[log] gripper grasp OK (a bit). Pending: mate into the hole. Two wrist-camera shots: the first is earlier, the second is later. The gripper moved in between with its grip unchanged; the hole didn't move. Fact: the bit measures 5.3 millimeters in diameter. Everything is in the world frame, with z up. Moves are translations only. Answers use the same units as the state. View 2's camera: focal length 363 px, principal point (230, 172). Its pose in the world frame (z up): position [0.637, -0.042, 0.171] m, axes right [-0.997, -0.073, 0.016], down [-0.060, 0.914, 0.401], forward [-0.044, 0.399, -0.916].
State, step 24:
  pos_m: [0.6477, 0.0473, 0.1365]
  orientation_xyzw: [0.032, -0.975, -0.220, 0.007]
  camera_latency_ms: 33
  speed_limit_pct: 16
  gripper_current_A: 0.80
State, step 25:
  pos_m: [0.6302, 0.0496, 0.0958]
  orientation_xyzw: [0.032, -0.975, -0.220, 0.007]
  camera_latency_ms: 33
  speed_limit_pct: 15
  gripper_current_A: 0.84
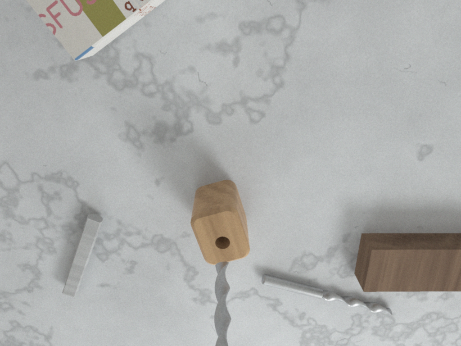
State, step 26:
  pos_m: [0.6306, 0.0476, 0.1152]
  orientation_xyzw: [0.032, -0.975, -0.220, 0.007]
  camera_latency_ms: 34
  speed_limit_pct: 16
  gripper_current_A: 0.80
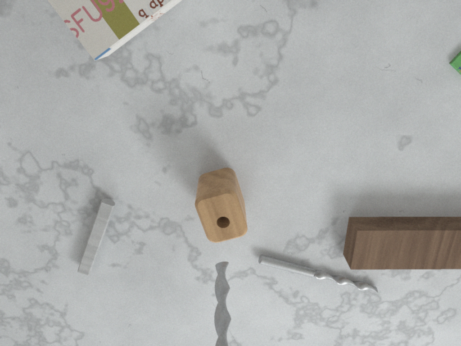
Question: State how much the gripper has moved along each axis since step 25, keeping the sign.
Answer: [0.0004, -0.0020, 0.0194]
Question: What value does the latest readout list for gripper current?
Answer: 0.80 A
